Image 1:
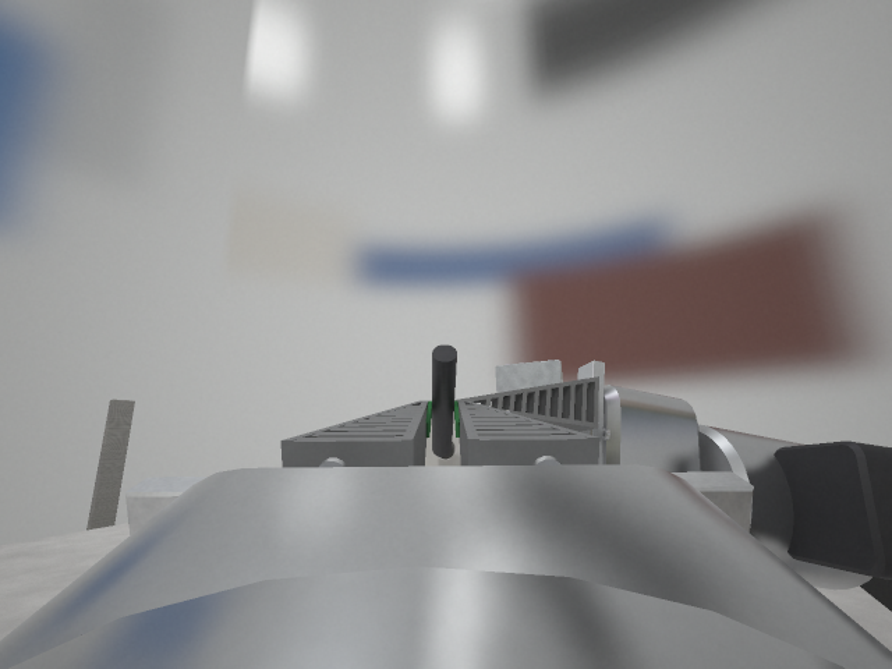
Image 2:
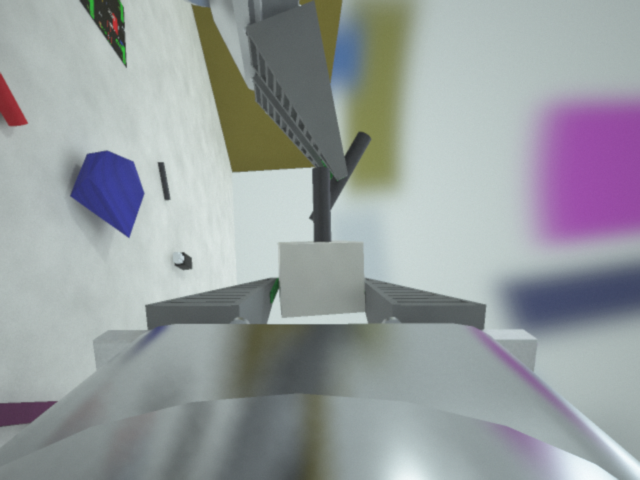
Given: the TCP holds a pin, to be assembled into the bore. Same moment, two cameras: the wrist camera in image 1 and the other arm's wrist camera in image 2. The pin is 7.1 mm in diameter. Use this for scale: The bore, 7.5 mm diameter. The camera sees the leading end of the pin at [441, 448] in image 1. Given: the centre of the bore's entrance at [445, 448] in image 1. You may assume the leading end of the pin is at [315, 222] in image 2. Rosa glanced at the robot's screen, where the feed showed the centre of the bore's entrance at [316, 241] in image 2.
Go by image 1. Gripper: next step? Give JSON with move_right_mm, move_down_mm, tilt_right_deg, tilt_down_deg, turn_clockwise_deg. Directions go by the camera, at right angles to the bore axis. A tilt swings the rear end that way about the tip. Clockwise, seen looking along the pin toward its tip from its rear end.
{"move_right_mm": 1.4, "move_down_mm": -0.3, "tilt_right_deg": -1, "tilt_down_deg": 31, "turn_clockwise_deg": 0}
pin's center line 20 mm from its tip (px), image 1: [443, 412]
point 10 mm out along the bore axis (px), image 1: [445, 447]
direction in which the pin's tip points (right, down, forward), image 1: [-0.03, 0.77, 0.64]
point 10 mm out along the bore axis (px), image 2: [316, 219]
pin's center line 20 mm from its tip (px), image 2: [336, 184]
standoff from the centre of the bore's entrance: 8.9 mm
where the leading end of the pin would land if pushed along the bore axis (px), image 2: [315, 241]
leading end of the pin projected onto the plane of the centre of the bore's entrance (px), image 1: [441, 449]
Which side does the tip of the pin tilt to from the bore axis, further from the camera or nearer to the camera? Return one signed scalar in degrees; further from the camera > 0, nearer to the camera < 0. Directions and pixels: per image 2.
-4
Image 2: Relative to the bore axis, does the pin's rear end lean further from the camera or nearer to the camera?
further
